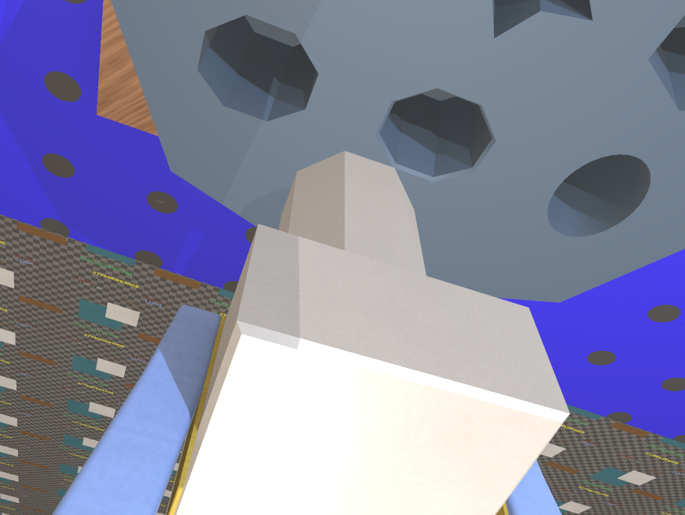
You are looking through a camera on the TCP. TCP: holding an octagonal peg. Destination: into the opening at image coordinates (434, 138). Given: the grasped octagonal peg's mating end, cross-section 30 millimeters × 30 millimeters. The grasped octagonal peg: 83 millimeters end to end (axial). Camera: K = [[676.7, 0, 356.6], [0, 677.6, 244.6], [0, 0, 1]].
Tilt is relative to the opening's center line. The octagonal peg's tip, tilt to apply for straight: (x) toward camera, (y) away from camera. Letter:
x
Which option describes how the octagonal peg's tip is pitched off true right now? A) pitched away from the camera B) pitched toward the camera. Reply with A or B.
A
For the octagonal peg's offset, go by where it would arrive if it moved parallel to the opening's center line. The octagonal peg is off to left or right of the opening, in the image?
Left
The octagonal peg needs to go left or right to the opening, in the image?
Right
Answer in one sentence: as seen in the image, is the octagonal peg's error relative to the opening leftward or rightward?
Its error is leftward.
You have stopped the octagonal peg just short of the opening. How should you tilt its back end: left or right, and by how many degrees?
Left, 7°
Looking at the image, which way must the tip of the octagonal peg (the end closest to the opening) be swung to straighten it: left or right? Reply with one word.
right
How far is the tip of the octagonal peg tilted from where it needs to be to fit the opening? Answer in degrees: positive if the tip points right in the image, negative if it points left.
-7°
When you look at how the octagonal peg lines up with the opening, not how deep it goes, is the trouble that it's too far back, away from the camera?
No
